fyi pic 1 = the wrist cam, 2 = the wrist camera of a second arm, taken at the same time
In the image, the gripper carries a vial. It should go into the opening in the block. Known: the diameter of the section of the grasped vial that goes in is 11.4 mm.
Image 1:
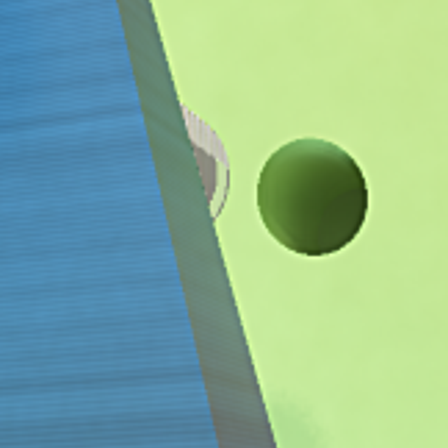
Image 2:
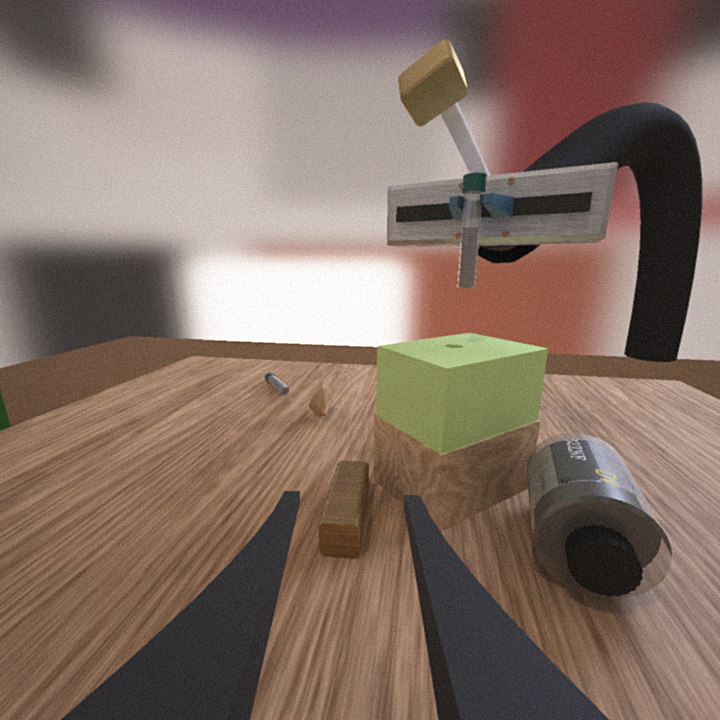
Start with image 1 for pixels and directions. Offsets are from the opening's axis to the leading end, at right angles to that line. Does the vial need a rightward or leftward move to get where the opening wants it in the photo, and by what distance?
Rightward, 4.1 mm
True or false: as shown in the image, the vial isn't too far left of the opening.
False
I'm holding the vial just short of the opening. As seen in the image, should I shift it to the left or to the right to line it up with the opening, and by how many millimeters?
To the right, 4.1 mm
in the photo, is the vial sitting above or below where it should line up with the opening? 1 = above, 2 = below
2
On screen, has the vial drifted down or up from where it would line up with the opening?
Down
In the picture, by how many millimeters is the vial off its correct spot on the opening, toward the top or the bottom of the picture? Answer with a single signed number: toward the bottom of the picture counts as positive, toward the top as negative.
+4.9 mm
